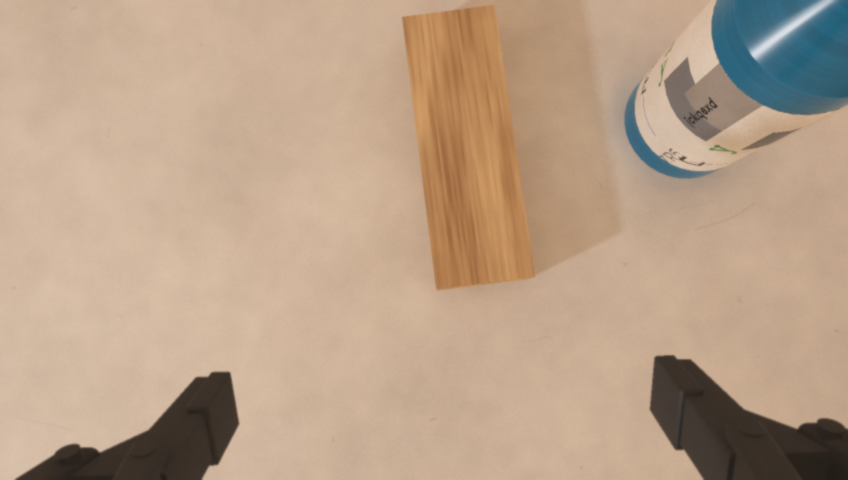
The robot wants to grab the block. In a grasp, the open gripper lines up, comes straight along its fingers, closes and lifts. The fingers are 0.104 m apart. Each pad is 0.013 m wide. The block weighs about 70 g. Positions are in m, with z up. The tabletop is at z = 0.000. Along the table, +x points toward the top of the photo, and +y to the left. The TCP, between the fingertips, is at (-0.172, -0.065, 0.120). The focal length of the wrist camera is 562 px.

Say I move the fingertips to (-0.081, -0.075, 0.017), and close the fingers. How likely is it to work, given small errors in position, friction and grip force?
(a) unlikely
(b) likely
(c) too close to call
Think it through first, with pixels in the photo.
Open fingertips: (347, 156) and (577, 146)
Their height above the table: 0.017 m
Way in: clear.
The fingers overlap it by 0.008 m from their tips.
Width at the pads: 0.043 m
Once gripped, the pads press on it head-on.
Weight: about 70 g
Center of mass: (465, 149)
The pads can hold that.
Answer: b

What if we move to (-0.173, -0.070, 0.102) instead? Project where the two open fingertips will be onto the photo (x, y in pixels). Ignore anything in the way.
(275, 390) and (645, 377)
